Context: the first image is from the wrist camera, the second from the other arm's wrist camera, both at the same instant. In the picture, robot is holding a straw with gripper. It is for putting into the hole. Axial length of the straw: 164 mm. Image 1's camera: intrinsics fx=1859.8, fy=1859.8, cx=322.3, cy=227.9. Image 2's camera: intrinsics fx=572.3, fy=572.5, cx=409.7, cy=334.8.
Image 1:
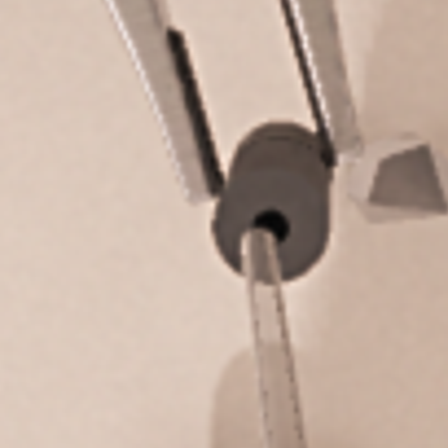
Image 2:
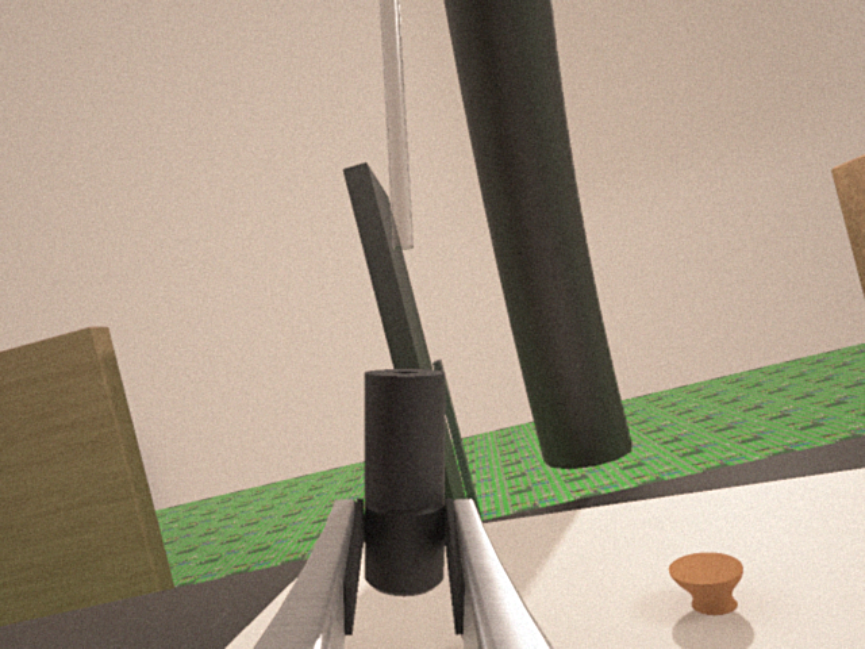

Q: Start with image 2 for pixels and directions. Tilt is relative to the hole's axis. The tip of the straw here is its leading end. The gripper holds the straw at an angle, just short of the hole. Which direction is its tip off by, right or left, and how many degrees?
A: Right, 3 degrees

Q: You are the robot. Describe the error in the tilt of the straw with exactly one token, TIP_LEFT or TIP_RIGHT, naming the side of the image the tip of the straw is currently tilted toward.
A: TIP_RIGHT

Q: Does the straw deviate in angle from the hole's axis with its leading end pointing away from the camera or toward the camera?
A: Toward

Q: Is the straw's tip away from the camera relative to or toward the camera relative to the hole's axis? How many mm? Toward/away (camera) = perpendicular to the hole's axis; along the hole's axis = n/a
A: Toward, 4.1 mm
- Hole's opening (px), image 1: (271, 227)
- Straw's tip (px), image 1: (258, 244)
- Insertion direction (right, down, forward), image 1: [0.01, -0.22, 0.98]
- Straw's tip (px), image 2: (403, 247)
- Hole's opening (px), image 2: (404, 372)
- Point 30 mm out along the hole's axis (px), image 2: (405, 251)
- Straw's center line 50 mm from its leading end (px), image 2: (392, 48)
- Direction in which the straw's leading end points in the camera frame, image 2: [0.06, 1.00, -0.08]
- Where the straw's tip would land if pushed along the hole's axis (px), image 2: (403, 373)
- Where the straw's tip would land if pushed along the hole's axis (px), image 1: (266, 203)
